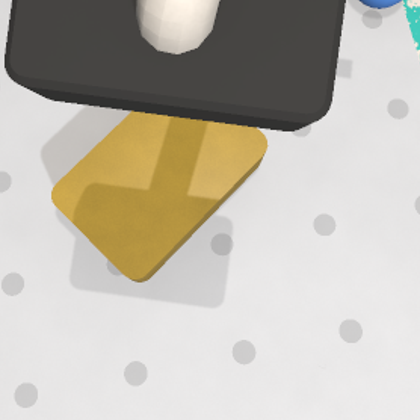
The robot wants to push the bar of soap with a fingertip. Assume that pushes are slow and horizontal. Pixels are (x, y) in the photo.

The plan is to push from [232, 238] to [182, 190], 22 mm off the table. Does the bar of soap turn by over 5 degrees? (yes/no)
no
